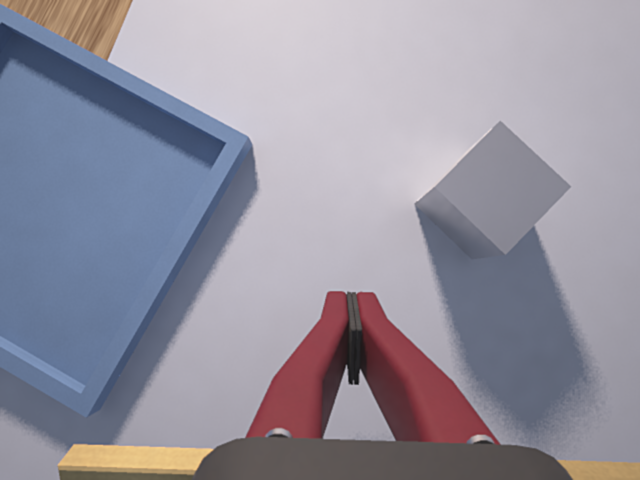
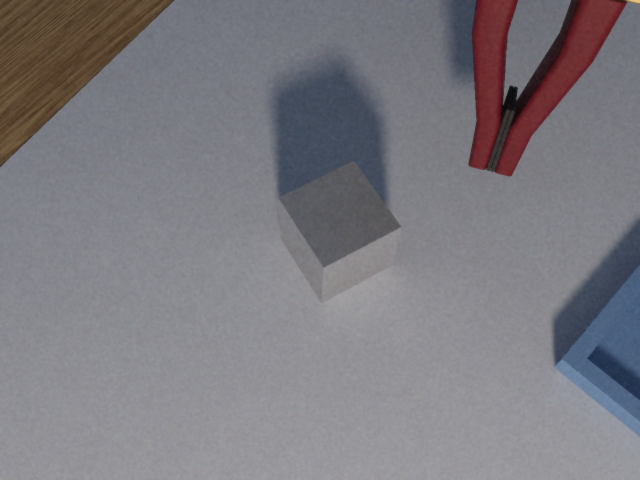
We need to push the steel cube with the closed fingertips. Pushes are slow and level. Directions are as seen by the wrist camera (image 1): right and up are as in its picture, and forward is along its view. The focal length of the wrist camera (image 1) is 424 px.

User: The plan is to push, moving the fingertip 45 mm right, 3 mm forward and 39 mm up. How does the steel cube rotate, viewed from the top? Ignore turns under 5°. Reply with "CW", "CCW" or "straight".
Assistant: straight

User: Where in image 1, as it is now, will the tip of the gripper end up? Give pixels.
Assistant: (468, 212)

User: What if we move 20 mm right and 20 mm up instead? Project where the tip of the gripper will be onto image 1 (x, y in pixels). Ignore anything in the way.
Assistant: (404, 262)
